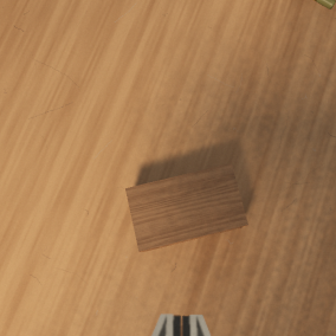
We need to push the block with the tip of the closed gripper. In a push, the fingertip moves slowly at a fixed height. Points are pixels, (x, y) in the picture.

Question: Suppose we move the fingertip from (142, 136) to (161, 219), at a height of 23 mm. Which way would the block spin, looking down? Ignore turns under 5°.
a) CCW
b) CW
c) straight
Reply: a
